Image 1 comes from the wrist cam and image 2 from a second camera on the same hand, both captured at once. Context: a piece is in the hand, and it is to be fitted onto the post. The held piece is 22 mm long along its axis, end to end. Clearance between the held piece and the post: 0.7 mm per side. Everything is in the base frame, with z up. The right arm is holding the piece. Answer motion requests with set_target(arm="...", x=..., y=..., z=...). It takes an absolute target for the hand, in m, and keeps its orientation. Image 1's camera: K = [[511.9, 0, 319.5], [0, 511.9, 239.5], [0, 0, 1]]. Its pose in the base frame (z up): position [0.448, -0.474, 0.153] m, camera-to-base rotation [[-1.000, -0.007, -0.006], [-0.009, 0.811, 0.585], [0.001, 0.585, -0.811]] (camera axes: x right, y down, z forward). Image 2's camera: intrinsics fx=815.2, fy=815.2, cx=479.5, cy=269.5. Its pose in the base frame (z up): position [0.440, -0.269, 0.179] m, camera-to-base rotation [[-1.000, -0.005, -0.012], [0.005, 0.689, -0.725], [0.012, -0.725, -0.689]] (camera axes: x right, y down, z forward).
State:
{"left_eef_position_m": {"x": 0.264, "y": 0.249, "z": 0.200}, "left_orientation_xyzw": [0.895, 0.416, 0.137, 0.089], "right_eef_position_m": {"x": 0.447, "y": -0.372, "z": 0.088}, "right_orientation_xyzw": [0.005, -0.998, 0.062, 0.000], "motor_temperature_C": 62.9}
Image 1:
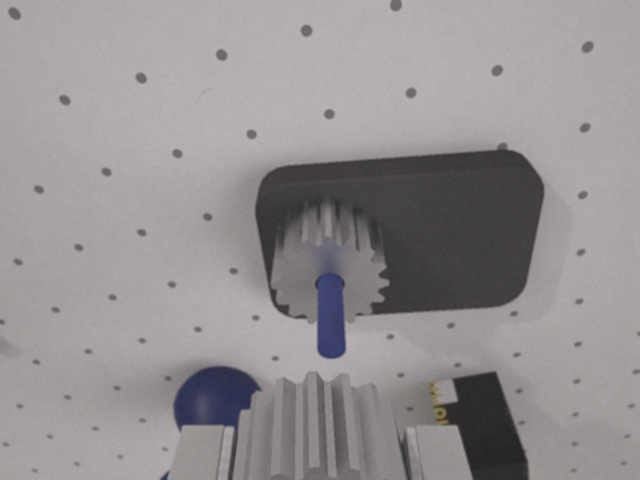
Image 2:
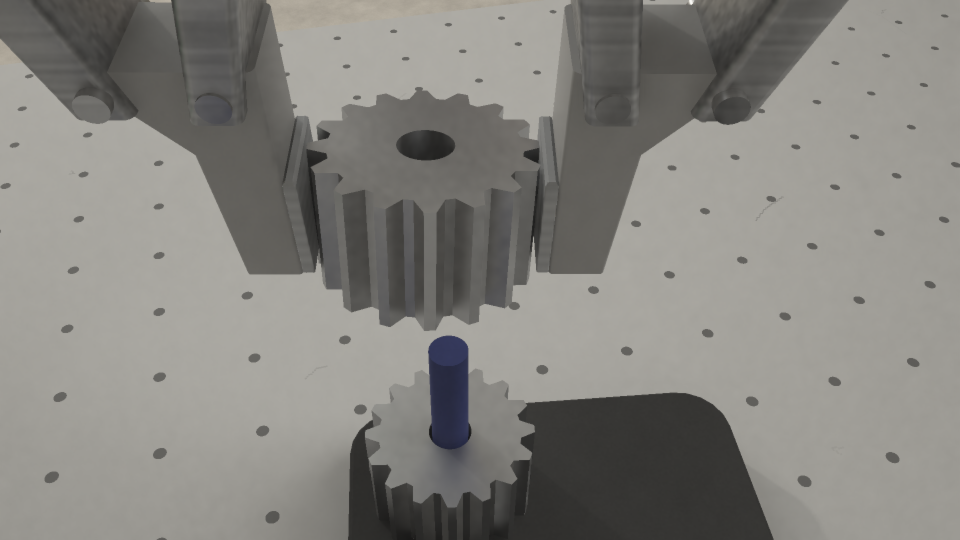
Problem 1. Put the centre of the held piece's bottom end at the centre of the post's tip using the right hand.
set_target(arm="right", x=0.443, y=-0.372, z=0.064)
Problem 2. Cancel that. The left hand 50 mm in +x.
set_target(arm="left", x=0.314, y=0.249, z=0.200)
